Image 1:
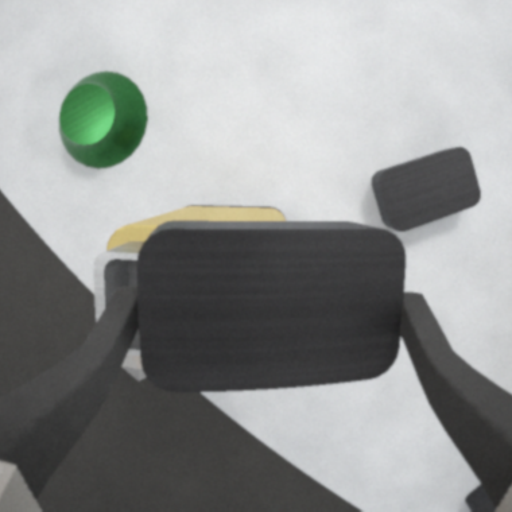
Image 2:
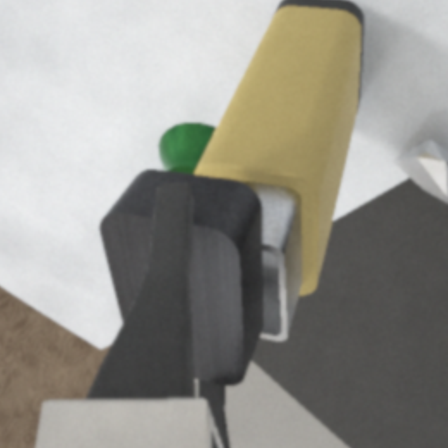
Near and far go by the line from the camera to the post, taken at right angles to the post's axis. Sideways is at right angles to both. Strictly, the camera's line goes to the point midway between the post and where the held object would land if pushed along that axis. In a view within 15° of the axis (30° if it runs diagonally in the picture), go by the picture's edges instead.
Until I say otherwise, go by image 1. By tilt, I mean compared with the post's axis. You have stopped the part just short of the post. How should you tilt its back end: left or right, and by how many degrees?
Left, 10°

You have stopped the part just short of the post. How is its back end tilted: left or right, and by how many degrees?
Right, 10°

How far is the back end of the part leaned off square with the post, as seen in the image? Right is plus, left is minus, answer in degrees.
10°

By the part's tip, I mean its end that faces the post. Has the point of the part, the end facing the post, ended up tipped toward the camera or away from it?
Away from it

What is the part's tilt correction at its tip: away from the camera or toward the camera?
The tip needs 4° toward the camera.

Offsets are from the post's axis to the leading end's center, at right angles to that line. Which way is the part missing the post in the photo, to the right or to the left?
It's missing it to the right.

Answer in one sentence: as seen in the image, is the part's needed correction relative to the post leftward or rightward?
Its needed correction is leftward.

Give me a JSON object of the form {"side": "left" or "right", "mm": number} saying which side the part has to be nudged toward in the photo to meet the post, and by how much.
{"side": "left", "mm": 12.2}

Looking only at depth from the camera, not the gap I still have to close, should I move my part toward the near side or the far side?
Toward the far side.

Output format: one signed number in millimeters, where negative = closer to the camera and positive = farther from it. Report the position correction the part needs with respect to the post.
10.5

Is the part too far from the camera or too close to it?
Too close to the camera, by 10.5 mm.
